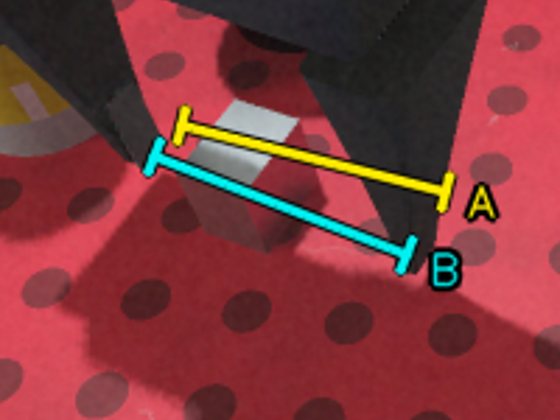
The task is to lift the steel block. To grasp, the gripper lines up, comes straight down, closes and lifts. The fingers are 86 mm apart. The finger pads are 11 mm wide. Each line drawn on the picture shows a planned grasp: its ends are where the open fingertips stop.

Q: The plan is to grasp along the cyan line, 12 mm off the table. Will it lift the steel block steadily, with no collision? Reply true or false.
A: true
